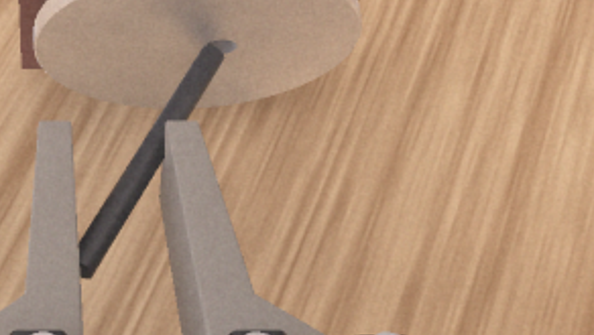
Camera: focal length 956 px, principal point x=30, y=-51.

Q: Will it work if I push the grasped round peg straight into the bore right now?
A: No. Swing the grasped round peg's rear end 28° to the right and 21° away from the viewer, pivoting on its tip. Move the grasped round peg 1 mm to the right. Then push it straight in.

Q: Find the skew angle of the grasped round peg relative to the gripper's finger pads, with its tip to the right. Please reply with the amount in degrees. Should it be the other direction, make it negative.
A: +32

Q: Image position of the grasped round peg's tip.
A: x=212, y=54

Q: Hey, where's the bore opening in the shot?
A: x=220, y=47

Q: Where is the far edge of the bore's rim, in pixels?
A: x=220, y=54

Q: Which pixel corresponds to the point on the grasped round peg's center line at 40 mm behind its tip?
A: x=102, y=232

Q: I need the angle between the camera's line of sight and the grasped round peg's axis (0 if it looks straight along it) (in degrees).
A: 51°

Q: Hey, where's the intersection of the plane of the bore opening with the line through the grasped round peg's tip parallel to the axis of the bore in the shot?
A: x=212, y=47
